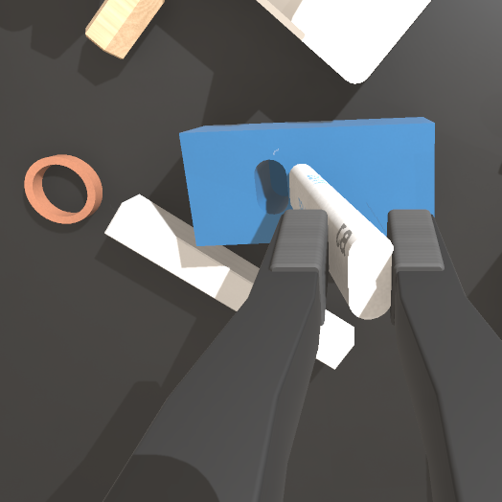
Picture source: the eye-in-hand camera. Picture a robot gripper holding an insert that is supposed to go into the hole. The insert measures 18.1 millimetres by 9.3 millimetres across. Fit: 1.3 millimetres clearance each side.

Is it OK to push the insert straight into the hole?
No. Tilt the insert's back end 15° left, pivoting on its tip. Roll it 3° counterclockwise, as seen from its back end. Shift the insert 11.7 mm left. Then slide it straight in.

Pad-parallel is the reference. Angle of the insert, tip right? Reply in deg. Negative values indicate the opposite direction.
-15
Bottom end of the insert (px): [302, 188]
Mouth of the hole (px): [271, 187]
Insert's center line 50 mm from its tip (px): [330, 224]
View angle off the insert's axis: 14°
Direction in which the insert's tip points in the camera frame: [-0.29, -0.28, 0.92]
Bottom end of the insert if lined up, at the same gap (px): [270, 188]
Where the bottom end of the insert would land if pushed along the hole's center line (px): [303, 186]
